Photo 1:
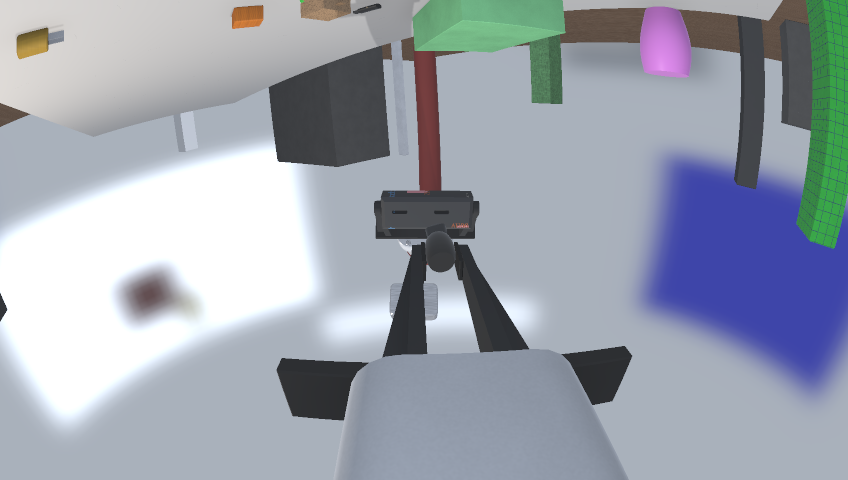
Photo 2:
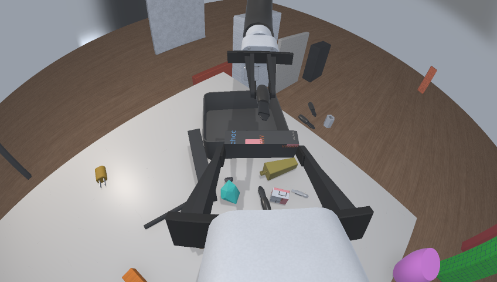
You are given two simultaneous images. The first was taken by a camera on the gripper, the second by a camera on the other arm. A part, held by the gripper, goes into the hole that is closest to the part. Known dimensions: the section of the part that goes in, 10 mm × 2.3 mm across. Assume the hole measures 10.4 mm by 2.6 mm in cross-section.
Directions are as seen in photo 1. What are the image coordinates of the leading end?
(435, 224)
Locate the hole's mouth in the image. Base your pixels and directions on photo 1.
(441, 212)
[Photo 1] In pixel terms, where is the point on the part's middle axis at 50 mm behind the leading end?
(441, 257)
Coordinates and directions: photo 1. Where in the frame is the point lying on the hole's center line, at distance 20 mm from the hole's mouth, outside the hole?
(443, 224)
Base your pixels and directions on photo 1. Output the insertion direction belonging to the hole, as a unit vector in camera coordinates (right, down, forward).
[0.00, -0.47, 0.88]
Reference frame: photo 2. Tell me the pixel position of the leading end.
(264, 120)
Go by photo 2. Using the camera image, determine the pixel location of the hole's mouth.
(271, 137)
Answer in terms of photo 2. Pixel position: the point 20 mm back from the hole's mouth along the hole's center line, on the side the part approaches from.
(269, 121)
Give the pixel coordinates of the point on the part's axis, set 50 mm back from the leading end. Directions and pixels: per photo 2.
(262, 90)
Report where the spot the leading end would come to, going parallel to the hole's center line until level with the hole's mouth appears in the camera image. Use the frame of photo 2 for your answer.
(265, 138)
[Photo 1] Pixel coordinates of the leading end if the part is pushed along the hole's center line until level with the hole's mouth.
(433, 211)
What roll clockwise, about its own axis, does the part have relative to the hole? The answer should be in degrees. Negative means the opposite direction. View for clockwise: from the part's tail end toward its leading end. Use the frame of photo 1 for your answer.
-16
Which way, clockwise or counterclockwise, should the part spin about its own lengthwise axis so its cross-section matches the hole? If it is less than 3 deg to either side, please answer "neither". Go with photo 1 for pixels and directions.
clockwise
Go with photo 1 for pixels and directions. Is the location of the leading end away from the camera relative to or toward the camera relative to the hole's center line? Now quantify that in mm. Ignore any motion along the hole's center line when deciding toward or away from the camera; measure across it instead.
toward, 1.3 mm
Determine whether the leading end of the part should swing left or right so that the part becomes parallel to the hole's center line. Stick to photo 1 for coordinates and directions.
right
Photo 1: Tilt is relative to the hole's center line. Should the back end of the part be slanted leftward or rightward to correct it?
It should be slanted leftward.
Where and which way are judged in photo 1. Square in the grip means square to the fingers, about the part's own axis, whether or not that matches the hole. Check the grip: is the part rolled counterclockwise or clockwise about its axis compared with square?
counterclockwise
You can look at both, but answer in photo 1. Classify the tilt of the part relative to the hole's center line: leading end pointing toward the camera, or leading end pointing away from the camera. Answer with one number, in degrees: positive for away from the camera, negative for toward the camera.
6
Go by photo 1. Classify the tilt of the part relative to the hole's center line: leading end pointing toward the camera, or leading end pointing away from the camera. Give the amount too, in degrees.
away, 6 deg
